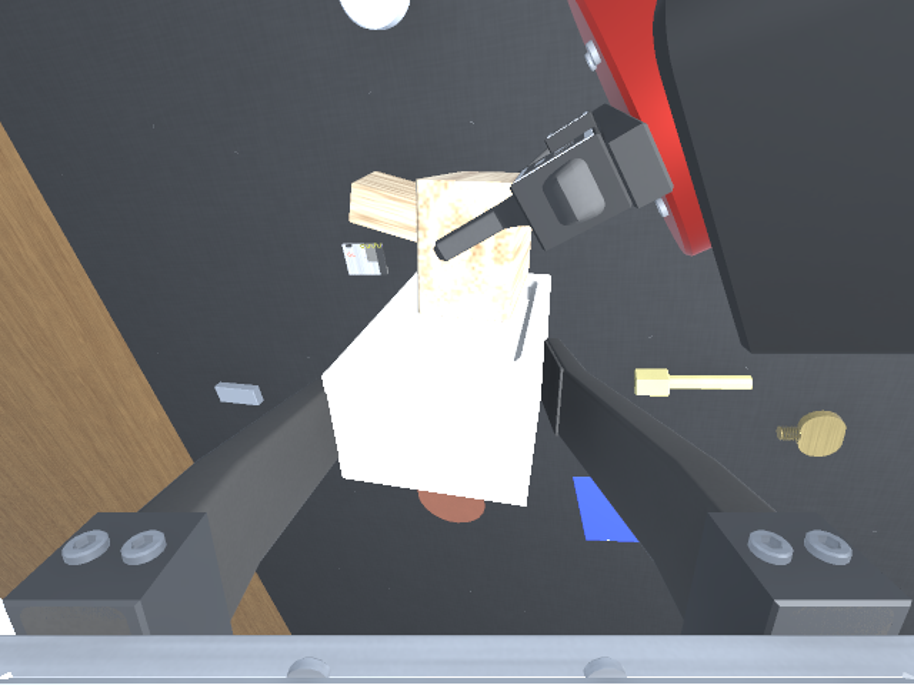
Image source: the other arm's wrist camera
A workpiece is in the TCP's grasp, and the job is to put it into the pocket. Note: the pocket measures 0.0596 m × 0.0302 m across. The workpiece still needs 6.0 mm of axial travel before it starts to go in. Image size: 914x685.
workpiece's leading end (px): (481, 290)
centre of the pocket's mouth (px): (476, 310)
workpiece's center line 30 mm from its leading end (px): (484, 191)
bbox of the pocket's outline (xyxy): [401, 276, 532, 361]
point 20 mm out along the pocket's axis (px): (475, 250)
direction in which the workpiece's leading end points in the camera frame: [-0.02, 0.92, 0.39]
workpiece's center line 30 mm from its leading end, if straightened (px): (479, 193)
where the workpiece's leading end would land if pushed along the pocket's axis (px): (481, 307)
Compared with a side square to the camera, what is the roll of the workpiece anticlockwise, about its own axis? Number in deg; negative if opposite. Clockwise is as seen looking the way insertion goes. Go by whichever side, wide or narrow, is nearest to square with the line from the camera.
-10.1
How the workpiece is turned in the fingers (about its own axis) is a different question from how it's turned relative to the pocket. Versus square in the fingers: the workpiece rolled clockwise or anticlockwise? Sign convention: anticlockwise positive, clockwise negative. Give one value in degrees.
-0.1
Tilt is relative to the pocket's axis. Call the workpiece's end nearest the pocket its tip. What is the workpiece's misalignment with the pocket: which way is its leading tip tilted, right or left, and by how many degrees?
Left, 2.8 degrees
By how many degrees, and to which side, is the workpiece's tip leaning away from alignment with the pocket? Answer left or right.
2.8 degrees, left
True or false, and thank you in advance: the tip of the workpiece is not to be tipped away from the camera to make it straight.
False
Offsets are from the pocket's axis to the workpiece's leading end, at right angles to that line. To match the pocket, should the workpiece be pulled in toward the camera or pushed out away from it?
Pulled in
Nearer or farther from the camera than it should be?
farther
